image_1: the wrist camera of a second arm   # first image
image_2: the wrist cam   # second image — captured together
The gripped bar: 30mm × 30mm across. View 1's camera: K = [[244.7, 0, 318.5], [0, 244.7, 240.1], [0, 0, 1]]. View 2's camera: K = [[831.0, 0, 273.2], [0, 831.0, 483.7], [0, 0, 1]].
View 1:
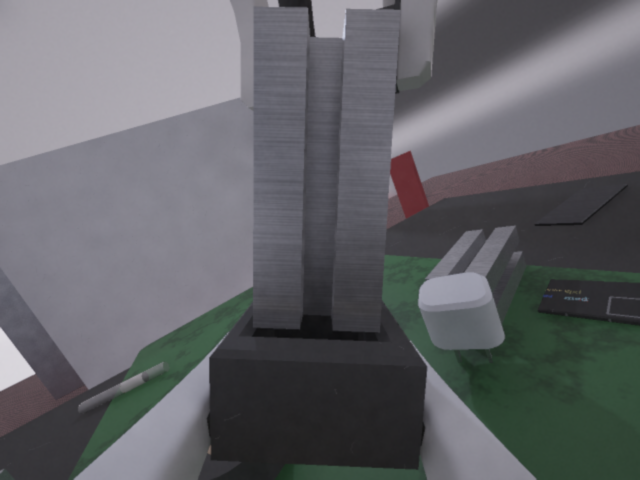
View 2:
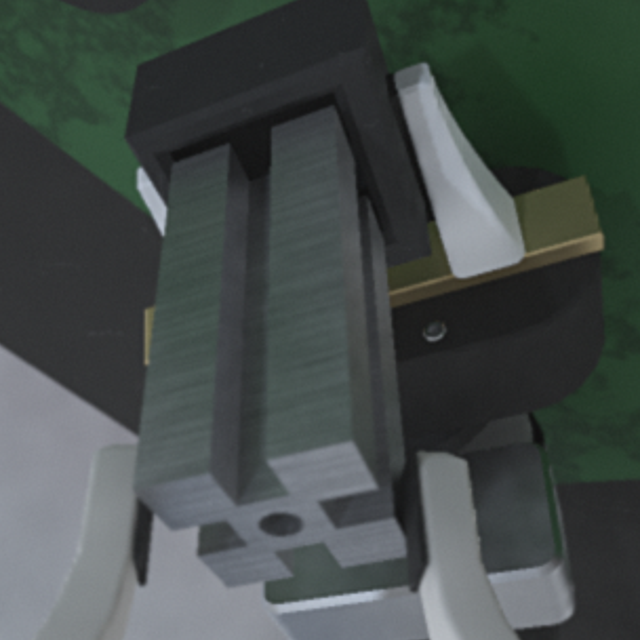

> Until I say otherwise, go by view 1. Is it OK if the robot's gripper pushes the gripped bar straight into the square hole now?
Yes. It's lined up and straight, so guide it straight in.
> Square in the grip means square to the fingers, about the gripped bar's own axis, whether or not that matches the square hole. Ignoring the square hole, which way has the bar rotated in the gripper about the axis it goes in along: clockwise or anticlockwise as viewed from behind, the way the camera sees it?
anticlockwise
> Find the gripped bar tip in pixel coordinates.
x=317, y=305
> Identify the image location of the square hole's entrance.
x=316, y=309
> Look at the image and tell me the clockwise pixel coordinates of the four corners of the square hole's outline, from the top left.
x=274, y=290, x=360, y=293, x=380, y=337, x=249, y=332
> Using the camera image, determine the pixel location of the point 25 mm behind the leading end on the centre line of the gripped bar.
x=320, y=221
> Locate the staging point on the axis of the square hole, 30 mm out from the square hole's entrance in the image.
x=319, y=207
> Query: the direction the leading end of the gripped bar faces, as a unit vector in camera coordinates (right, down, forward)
[-0.03, 0.99, 0.11]
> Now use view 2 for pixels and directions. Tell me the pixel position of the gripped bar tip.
x=282, y=203
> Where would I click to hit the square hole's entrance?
x=281, y=200
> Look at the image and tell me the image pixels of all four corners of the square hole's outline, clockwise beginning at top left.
x=168, y=159, x=334, y=98, x=384, y=238, x=239, y=282
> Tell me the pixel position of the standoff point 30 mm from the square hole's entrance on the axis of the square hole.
x=280, y=316
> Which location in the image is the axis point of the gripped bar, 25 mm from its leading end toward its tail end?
x=282, y=299
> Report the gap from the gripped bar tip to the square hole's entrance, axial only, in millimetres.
1.0
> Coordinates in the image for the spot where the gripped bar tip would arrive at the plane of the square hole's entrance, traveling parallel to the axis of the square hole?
x=282, y=200
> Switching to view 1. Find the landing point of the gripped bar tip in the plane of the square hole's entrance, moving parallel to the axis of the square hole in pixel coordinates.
x=317, y=309
